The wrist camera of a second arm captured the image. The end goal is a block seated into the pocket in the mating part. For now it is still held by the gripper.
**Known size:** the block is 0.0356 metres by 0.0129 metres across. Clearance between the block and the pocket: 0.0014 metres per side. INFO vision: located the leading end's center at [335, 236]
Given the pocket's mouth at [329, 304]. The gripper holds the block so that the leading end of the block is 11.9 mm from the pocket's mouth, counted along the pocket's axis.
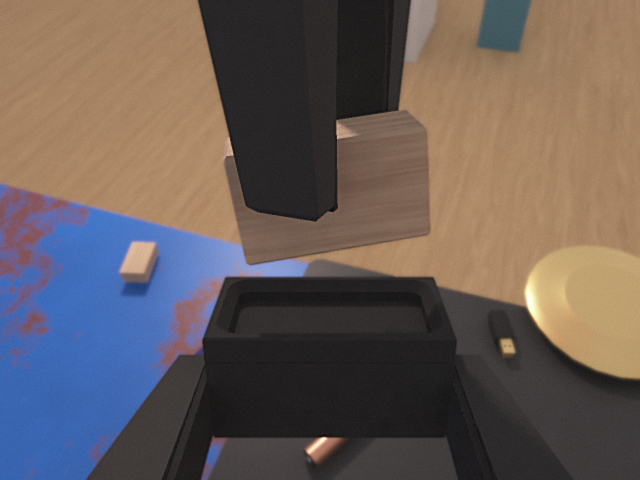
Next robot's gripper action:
Tilt the block's tail end 7 deg right and 3 deg to the far side, pivoting on its leading end. Turn it 8 deg clockwise, as seen from its tail end. Move the block 1.1 mm left and 6.0 mm to the near side. Then guide it straight in.

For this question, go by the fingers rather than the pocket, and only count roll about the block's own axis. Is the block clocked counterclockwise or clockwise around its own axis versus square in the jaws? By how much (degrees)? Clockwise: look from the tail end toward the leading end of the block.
Counterclockwise, 32 deg

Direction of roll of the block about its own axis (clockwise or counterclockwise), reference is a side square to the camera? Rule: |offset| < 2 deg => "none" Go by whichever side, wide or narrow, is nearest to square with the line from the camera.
Counterclockwise
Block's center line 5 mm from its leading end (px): [332, 214]
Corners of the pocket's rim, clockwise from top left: [238, 284], [420, 284], [433, 326], [225, 326]
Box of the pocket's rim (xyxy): [225, 284, 433, 326]
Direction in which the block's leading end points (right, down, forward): [0.12, 0.88, 0.47]
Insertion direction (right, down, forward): [0.00, 0.91, 0.42]
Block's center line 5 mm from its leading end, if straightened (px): [335, 213]
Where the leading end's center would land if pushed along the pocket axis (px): [335, 288]
